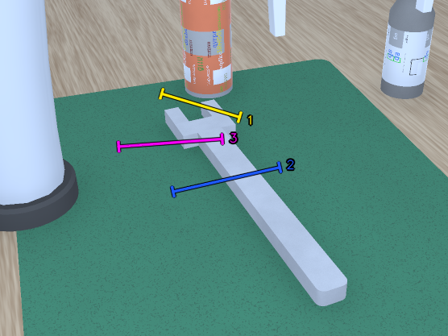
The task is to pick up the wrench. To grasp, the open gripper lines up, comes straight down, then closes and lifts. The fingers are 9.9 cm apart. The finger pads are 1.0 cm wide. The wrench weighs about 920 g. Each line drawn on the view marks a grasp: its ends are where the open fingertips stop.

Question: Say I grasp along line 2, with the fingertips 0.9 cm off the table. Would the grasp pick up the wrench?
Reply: Yes
